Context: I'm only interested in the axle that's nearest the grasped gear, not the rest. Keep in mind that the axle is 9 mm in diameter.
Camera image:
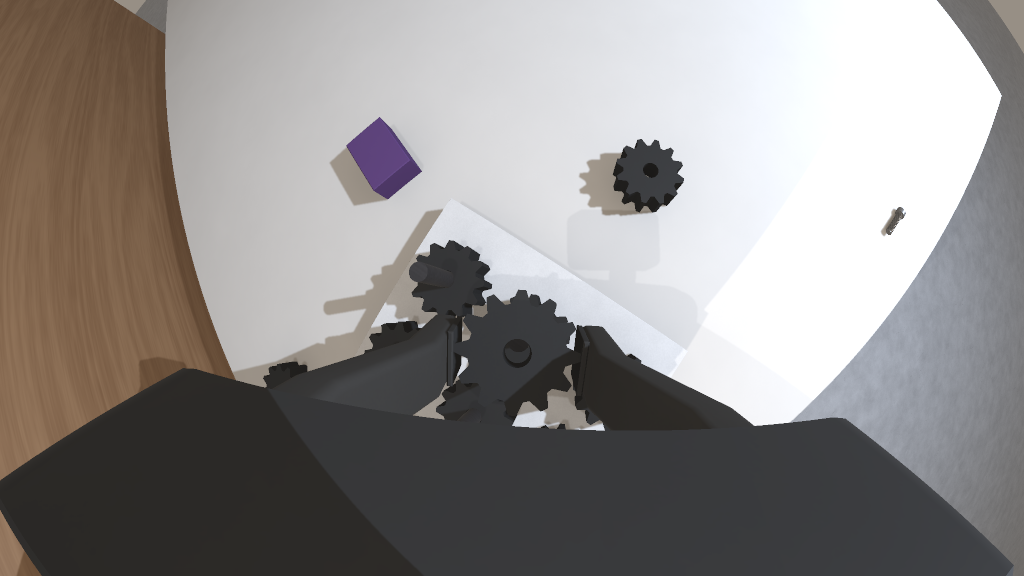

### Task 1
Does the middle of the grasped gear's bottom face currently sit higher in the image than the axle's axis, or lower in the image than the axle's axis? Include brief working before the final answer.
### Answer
Leading end at x=517, y=350, axle at x=518, y=341
Gap along the axis ≈ 9.2 mm
Pushed straight on, it lands at x=520, y=348
Its miss has a component of 7.1 px toward the bottom of the picture
Scale that way ≈ 2.43 px/mm
Offset = 7.1 / 2.43 = 2.9 mm
=> Lower
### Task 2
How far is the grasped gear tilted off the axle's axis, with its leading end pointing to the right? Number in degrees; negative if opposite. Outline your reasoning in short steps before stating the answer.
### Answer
Leading end at x=517, y=350
20 mm back along its center line: x=517, y=353
If it were straight, that would be at x=509, y=356
The difference has a component of 7.8 px to the right
At about 2.98 px/mm, that's 7.8 / 2.98 = 2.6 mm
Its back end leans asin(2.6 / 20) = 7° that way, so its leading end points to the left
=> -7
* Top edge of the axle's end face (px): x=518, y=330
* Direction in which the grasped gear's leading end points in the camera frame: [0.01, 0.12, 0.99]
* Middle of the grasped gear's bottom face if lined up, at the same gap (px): x=515, y=343
